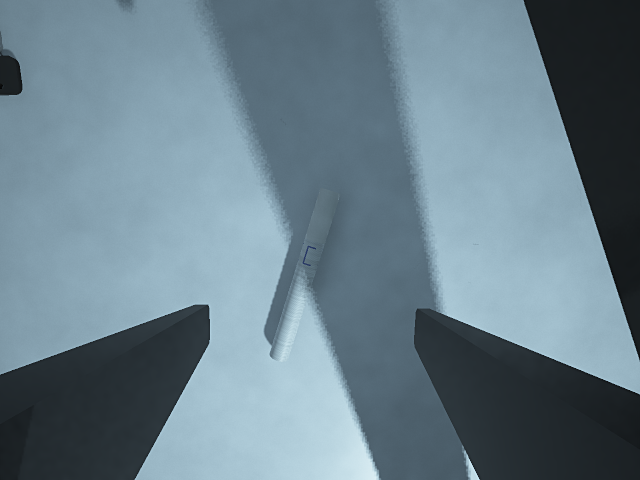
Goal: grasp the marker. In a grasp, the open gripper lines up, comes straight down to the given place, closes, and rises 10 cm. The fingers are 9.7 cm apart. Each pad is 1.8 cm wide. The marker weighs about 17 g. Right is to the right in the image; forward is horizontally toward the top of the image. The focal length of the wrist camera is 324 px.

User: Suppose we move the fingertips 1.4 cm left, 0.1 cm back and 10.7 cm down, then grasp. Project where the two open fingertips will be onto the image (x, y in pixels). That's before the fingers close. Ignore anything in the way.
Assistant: (235, 272) and (356, 274)

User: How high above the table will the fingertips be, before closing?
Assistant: 0.5 cm

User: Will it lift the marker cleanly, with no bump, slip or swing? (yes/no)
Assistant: yes

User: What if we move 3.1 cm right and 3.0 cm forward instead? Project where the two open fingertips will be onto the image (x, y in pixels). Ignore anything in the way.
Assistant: (274, 259) and (483, 264)

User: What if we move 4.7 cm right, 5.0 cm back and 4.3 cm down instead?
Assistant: (310, 372) and (464, 374)

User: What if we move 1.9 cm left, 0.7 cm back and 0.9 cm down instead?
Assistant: (177, 329) and (371, 333)

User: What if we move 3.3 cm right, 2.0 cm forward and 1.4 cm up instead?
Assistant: (276, 290) and (505, 294)

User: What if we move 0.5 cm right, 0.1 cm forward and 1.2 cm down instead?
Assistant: (226, 312) and (417, 315)

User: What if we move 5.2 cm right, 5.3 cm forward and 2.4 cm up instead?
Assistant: (320, 211) and (573, 217)

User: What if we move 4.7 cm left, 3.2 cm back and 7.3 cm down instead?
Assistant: (178, 326) and (315, 329)

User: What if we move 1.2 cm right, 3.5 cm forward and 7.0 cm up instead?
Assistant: (160, 295) and (556, 302)
